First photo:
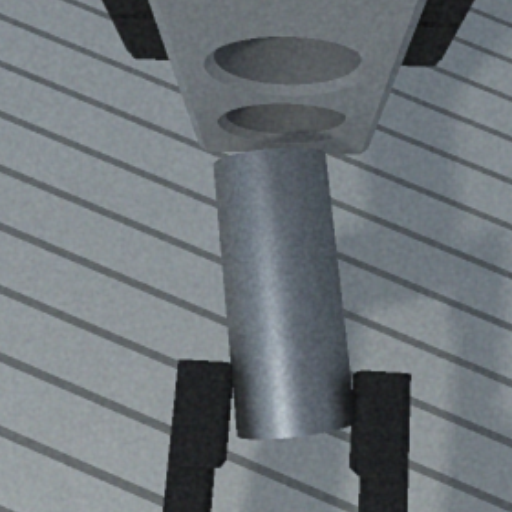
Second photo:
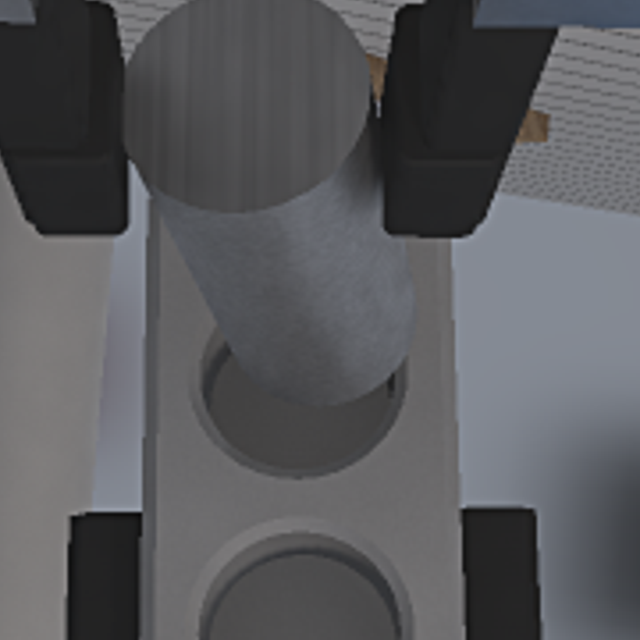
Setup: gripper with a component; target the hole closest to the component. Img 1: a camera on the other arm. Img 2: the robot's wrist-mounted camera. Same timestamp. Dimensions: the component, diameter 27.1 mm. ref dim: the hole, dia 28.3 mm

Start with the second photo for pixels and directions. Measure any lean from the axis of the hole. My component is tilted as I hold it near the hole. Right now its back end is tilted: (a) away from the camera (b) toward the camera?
a
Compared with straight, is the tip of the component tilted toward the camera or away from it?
The tip is tilted 4° toward the camera.
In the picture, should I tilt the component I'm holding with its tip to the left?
Yes
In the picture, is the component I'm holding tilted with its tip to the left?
No
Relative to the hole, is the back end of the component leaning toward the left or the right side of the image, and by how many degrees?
Toward the left side, 7 degrees
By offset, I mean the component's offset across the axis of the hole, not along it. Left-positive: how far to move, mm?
4.0 mm
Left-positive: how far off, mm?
-4.0 mm
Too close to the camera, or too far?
Too far.
